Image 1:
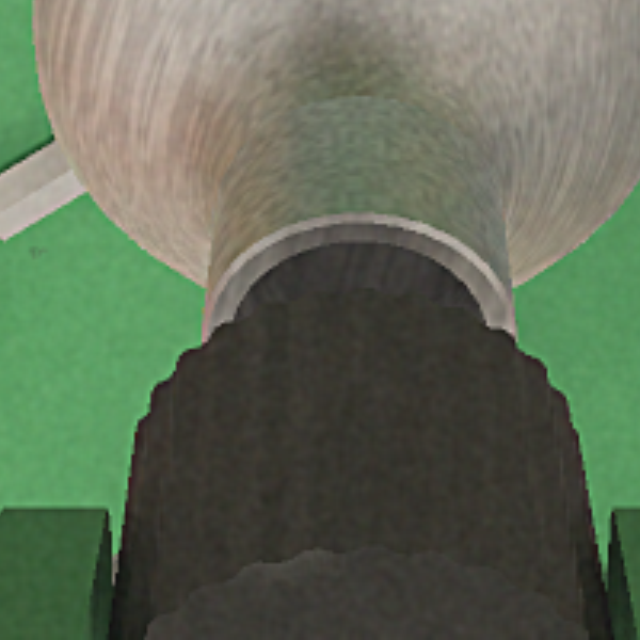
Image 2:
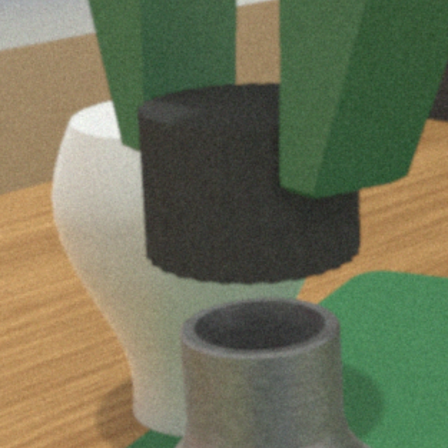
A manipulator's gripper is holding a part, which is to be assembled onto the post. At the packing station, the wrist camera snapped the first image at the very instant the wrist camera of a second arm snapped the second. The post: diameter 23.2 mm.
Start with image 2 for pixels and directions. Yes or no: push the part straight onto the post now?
Yes. It's lined up and straight, so push it straight on.
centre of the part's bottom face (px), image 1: (356, 470)
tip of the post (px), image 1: (359, 346)
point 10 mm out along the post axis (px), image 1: (358, 450)
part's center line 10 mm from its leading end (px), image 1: (358, 591)
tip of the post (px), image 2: (259, 324)
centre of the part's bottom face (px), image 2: (252, 248)
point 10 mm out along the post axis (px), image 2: (255, 258)
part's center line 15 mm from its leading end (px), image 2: (249, 145)
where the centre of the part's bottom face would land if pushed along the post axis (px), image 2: (257, 324)
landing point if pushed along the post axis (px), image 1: (356, 348)
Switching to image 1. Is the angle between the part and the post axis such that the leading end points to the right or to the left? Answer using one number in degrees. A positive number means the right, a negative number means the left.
-1
